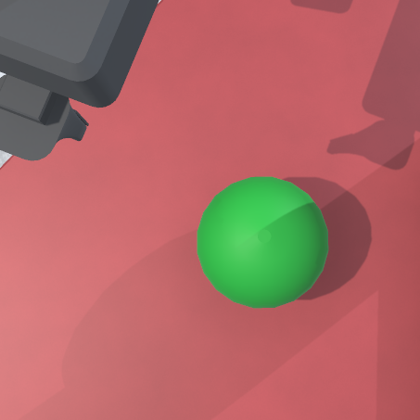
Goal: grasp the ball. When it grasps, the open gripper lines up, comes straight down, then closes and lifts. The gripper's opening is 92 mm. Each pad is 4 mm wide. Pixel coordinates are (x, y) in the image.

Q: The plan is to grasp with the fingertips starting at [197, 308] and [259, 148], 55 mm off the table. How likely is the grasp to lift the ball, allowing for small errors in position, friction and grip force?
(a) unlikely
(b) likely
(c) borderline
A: c
